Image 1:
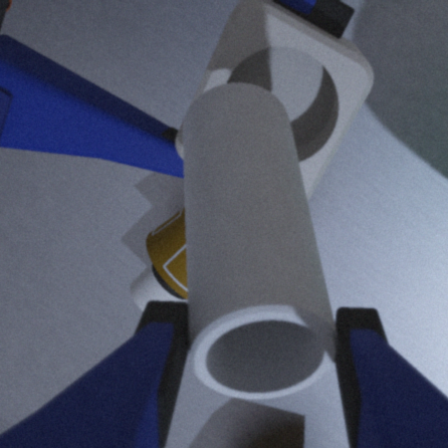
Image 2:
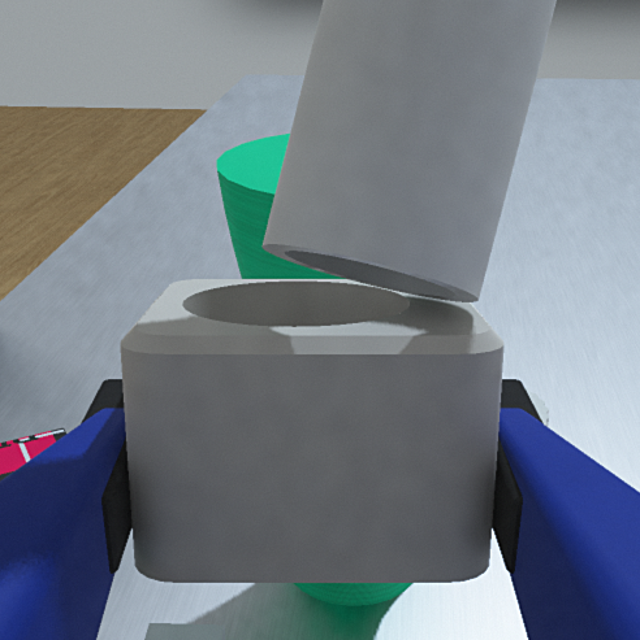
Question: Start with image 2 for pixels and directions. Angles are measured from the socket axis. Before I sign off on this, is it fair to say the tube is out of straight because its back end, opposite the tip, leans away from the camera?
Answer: Yes
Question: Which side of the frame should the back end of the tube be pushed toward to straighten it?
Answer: Left
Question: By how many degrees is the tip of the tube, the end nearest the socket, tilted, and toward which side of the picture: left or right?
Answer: 14° to the left
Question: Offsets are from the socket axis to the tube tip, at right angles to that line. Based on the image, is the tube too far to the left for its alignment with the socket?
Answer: No
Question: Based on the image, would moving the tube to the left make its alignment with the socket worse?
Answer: No
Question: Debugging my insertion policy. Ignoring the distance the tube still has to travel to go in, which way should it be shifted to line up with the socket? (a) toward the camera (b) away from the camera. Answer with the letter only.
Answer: b
